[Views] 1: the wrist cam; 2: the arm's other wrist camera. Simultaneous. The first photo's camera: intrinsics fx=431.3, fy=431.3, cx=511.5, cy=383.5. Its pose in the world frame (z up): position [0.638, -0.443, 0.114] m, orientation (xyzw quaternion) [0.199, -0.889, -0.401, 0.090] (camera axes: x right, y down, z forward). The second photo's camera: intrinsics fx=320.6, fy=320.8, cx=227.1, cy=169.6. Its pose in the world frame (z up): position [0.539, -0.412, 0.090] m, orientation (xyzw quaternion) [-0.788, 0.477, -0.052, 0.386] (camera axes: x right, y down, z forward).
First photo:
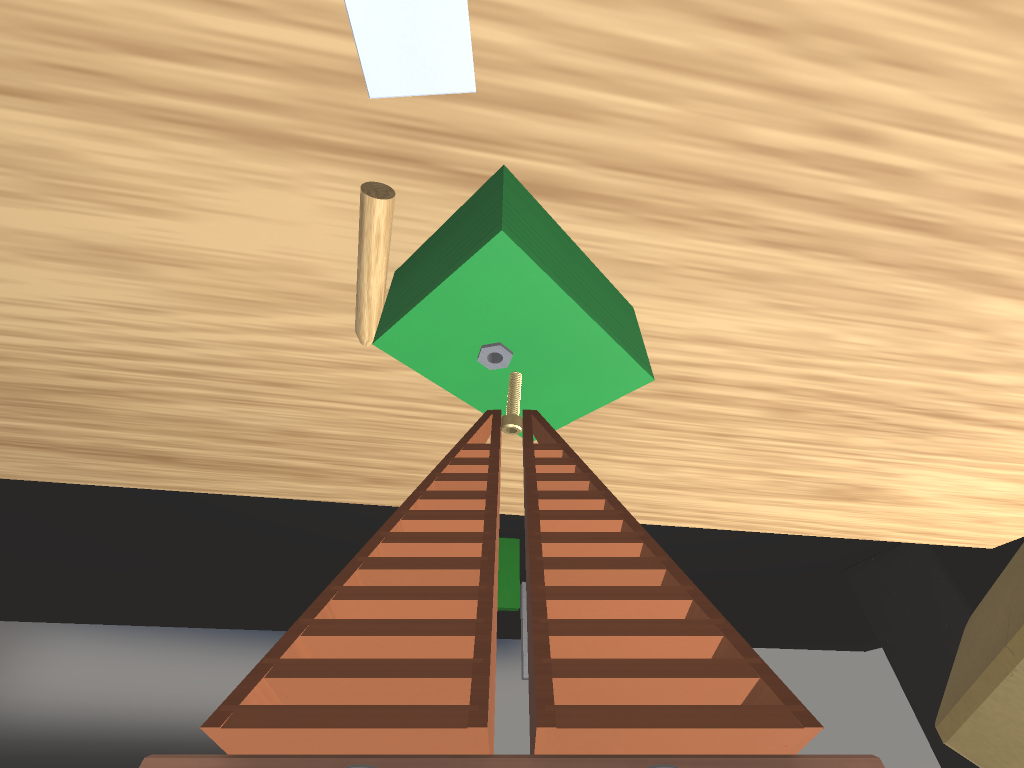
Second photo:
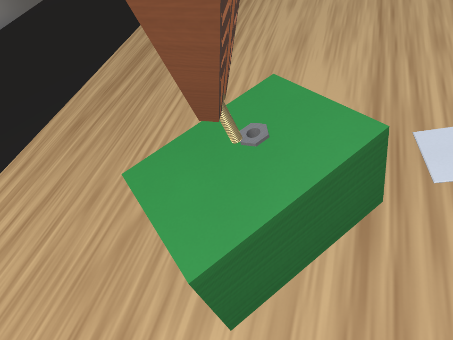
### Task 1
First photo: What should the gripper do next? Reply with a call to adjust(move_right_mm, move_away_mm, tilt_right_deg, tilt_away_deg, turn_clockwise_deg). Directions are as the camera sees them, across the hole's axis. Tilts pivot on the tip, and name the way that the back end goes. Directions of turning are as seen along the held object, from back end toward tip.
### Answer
adjust(-6.6, -3.8, 4, -9, 0)
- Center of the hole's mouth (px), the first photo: (494, 358)
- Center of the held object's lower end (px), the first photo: (515, 374)
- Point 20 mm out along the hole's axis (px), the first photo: (493, 409)
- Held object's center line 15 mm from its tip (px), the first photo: (512, 417)
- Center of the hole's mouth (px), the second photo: (253, 132)
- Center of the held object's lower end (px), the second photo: (237, 139)
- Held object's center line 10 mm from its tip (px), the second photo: (224, 115)
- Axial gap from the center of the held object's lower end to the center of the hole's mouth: 3.5 mm
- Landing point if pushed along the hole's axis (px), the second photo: (239, 147)
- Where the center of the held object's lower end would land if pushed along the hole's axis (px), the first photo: (515, 366)
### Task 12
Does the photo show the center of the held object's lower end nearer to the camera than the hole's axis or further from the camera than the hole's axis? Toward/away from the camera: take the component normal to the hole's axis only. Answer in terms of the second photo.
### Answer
Nearer
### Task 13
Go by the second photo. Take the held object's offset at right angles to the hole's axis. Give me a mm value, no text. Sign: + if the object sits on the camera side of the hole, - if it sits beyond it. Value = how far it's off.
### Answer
4.8
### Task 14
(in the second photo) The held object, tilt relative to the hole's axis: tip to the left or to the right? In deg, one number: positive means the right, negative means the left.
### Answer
7
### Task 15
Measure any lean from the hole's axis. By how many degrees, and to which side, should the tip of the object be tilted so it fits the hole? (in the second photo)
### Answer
7° to the left
